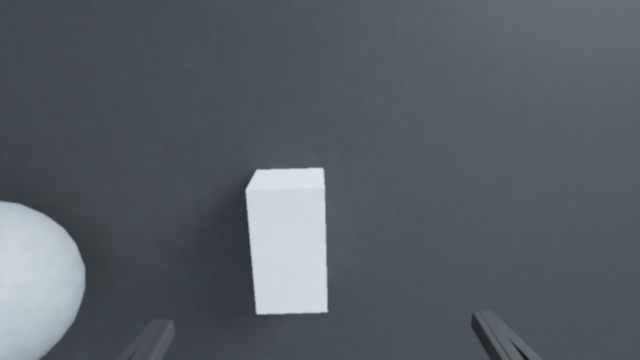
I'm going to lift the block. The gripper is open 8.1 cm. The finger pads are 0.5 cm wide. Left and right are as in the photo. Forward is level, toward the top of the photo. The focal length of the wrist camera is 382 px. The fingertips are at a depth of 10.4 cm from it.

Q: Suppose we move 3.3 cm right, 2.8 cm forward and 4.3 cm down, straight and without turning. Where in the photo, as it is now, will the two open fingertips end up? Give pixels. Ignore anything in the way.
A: (299, 181) and (523, 175)

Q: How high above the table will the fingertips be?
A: 0.4 cm

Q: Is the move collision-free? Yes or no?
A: No

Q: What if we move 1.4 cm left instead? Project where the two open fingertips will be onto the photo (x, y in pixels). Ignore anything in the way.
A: (124, 326) and (421, 318)

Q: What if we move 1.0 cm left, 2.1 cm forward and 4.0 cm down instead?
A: (179, 201) and (406, 195)
